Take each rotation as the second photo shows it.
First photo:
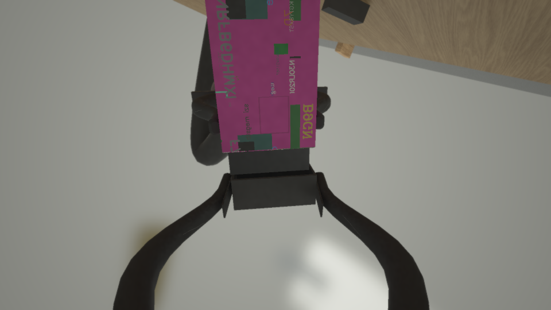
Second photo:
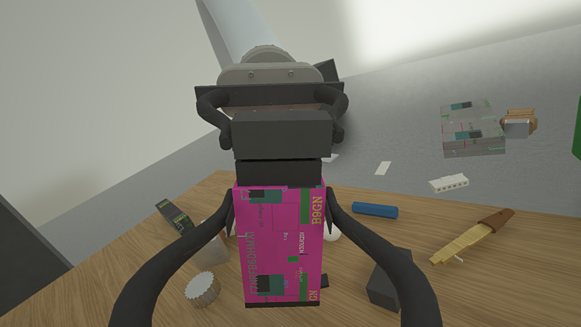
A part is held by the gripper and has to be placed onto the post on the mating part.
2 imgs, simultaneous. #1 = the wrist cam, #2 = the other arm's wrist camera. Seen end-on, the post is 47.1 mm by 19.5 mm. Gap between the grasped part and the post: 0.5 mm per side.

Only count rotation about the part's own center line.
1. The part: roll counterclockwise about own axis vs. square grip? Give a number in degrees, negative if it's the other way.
-6

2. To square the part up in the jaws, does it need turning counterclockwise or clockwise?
counterclockwise
